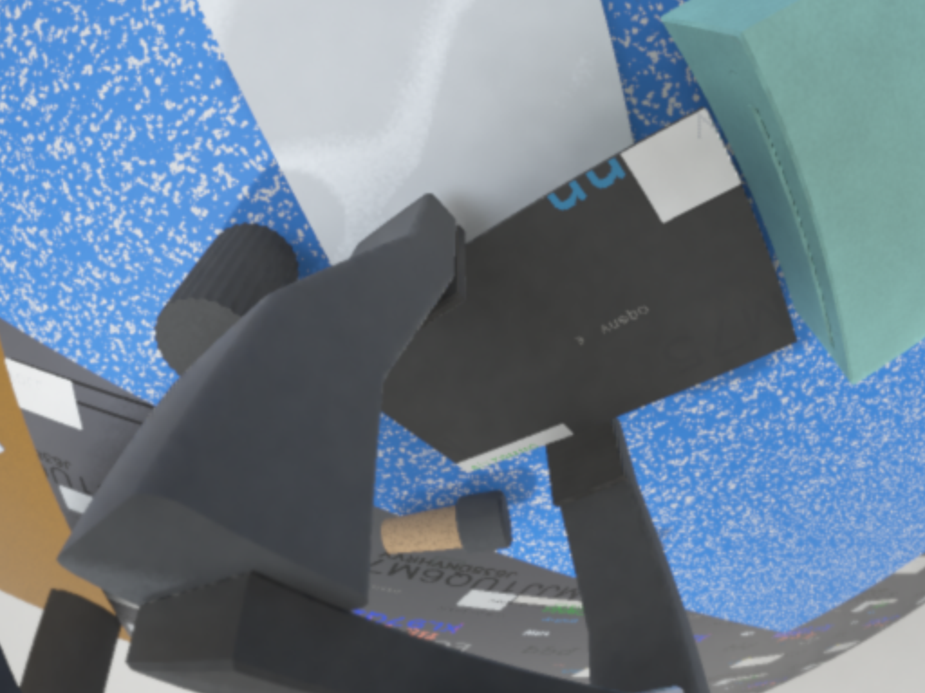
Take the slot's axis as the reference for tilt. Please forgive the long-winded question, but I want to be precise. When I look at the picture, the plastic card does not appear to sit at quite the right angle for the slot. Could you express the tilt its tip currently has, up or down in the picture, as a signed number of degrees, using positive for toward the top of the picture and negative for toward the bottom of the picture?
-6°
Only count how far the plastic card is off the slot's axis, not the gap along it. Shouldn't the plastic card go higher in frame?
No
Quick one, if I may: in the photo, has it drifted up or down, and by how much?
Up, 4 mm
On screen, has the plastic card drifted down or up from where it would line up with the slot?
Up
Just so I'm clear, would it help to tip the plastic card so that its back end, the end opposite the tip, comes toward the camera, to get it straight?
Yes
